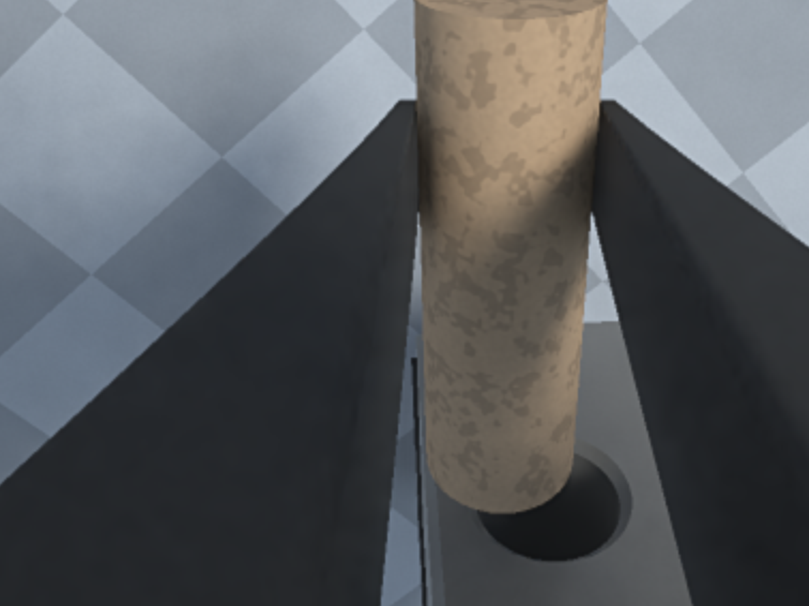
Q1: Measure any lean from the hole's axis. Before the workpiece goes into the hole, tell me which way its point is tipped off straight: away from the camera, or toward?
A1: Away

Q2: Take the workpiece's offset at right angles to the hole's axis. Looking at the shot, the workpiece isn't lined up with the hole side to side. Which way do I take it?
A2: Right

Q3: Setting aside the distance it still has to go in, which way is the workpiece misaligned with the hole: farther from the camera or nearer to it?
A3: Nearer

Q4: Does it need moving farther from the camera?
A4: Yes.
